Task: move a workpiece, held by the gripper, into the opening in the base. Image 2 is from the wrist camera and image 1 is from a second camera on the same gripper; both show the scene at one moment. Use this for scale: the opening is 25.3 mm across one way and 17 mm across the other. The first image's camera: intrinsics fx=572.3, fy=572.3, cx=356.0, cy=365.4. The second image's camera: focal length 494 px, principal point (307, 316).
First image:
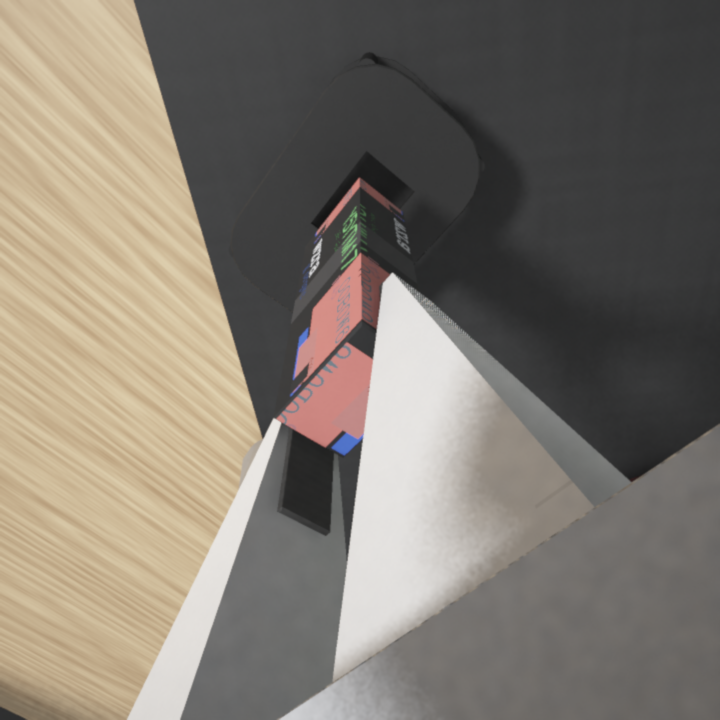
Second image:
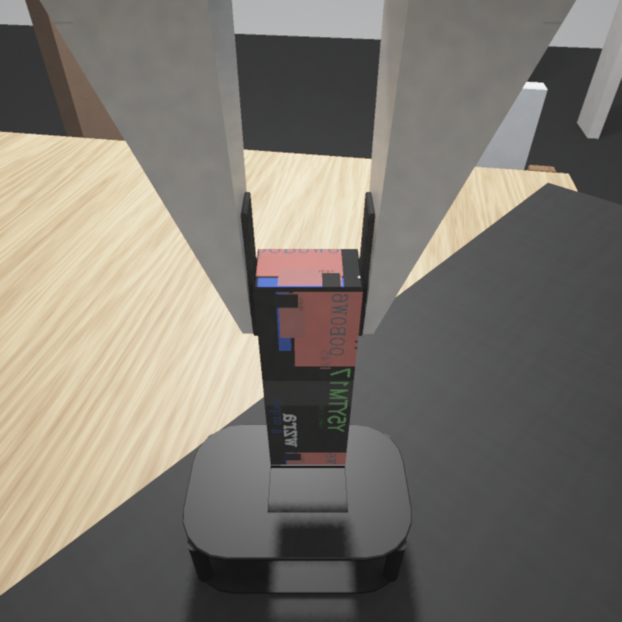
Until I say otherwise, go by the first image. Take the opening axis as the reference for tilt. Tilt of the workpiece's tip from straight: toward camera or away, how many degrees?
Toward, 2°

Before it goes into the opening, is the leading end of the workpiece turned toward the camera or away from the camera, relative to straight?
toward

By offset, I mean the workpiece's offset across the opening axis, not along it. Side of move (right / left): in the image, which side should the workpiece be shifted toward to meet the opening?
Right

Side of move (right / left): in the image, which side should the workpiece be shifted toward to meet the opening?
Right

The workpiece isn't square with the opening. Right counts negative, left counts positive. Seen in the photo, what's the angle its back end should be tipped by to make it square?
3°

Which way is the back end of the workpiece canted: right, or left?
It's canted right.

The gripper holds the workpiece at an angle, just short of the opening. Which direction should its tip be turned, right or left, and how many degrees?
Right, 3 degrees

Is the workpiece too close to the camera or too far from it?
Too close
